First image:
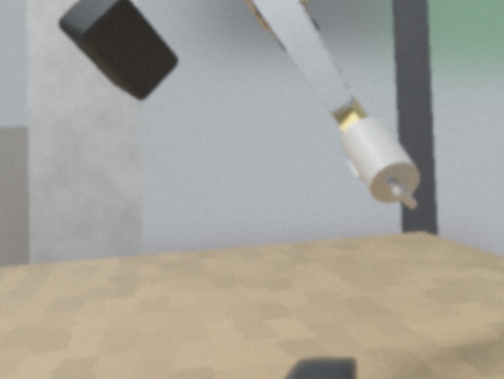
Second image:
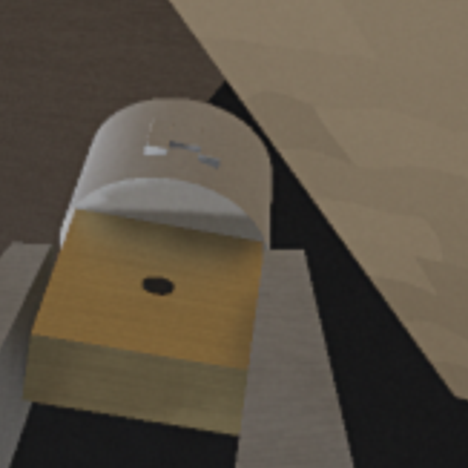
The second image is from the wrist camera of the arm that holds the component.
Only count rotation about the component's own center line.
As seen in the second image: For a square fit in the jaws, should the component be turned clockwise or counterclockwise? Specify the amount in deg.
Counterclockwise, 10.8°
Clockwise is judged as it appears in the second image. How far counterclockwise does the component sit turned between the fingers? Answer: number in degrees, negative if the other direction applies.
-10.8
